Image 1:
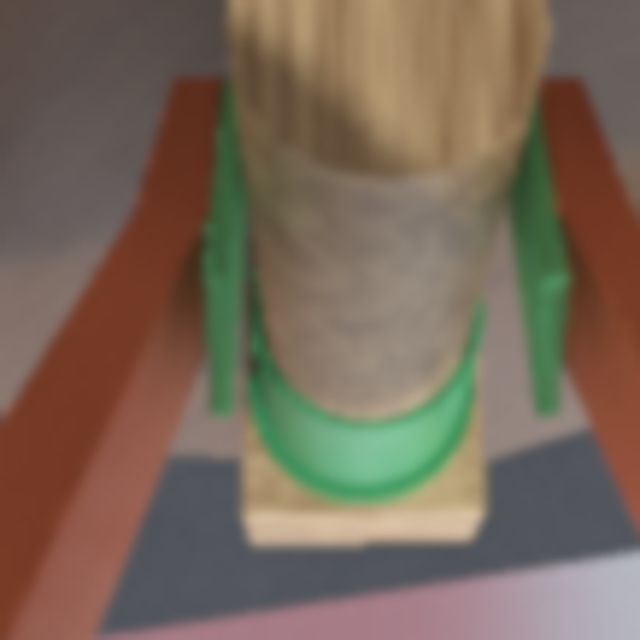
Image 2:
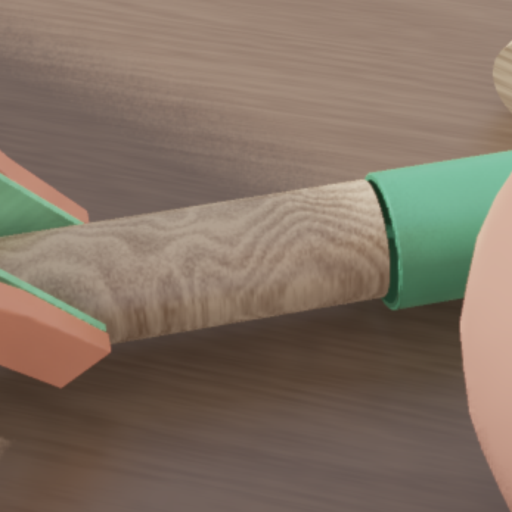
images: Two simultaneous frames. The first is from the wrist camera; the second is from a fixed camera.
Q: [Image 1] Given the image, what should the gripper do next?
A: Move the grasped peg 1.4 mm up in the image. Then guide it straight in.
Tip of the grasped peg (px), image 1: [367, 317]
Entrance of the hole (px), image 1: [366, 310]
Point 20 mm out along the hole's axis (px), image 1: [369, 270]
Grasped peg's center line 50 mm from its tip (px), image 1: [374, 206]
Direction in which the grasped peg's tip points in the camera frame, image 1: [0.00, 0.37, 0.93]
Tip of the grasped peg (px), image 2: [371, 238]
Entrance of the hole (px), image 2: [379, 241]
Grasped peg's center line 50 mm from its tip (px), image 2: [142, 276]
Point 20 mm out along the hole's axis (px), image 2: [289, 256]
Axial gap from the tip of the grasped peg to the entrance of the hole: 1.8 mm
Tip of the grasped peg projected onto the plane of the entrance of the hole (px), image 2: [380, 236]
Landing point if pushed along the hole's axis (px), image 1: [367, 321]
